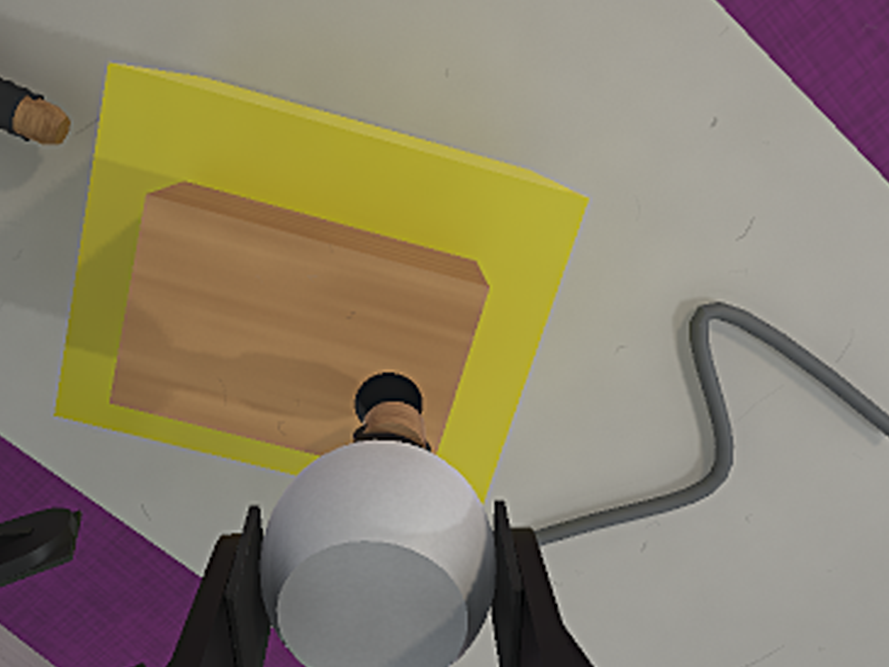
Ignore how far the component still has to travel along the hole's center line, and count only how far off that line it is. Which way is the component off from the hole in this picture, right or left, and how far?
Right, 1 mm

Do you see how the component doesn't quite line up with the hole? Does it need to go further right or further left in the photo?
It needs to go further left.

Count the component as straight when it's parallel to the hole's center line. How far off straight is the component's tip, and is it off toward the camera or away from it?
5.0°, toward the camera

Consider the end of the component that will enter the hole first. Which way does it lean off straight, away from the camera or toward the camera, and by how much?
Toward the camera, 5.0°

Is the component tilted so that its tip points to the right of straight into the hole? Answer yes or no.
yes
